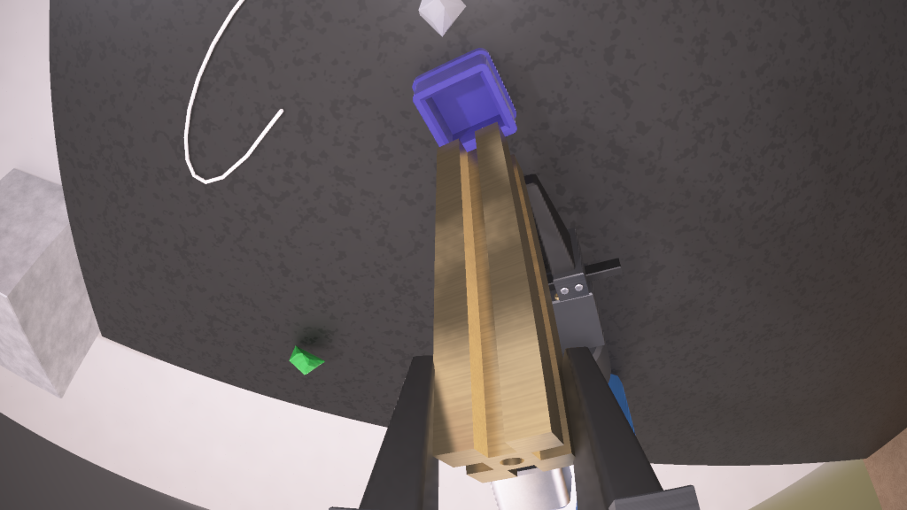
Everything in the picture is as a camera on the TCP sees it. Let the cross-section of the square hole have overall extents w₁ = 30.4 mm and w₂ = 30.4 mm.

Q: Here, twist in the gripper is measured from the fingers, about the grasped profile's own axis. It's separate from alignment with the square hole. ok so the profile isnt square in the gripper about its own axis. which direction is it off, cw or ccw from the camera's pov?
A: ccw

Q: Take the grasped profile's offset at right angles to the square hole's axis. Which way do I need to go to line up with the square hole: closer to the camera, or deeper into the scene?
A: Closer to the camera.

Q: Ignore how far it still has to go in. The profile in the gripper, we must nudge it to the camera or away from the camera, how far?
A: To the camera, 13.1 mm.

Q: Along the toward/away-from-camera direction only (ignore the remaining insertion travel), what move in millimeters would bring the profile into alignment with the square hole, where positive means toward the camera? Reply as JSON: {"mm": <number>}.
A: {"mm": 13.1}

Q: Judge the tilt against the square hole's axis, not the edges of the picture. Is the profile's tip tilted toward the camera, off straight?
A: Yes.

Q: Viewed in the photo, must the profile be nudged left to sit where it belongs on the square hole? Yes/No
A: Yes
